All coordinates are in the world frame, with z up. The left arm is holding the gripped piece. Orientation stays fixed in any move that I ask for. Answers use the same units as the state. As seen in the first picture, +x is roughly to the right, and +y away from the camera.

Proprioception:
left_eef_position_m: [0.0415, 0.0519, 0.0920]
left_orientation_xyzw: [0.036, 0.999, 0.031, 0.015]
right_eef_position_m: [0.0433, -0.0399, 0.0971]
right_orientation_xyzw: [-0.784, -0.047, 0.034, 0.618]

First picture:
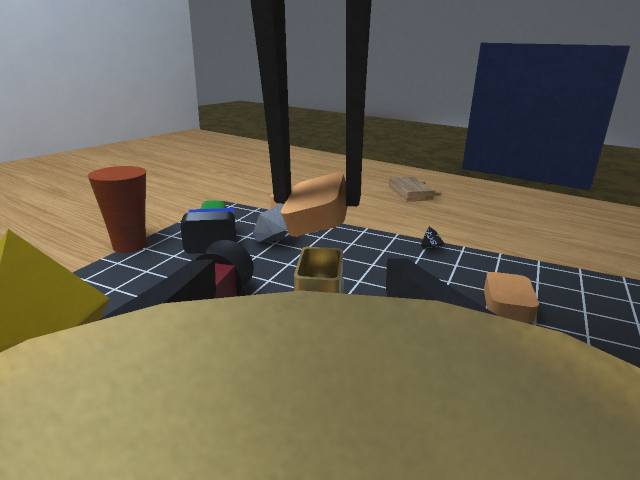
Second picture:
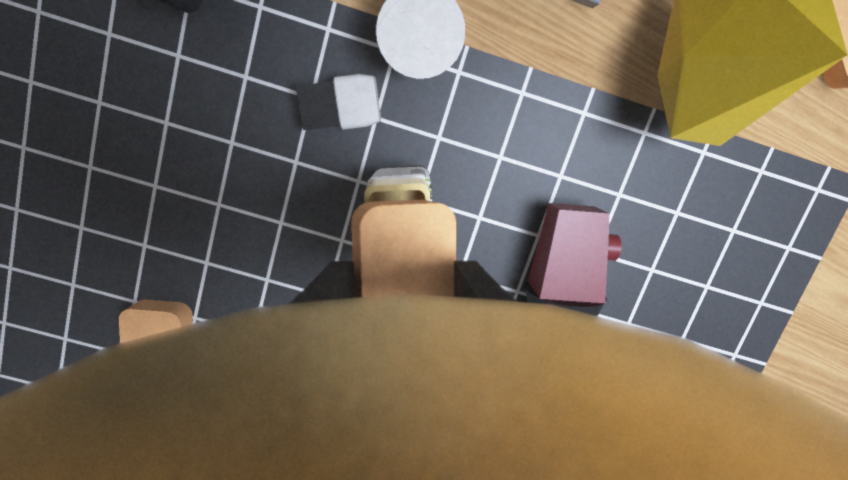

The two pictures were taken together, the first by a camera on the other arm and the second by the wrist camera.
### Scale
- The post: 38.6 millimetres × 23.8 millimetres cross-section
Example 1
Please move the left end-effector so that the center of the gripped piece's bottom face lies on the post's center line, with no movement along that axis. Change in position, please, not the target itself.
[0.0001, -0.0046, 0.0000]
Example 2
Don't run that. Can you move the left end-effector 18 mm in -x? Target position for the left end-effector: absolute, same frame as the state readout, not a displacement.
[0.0235, 0.0519, 0.0920]
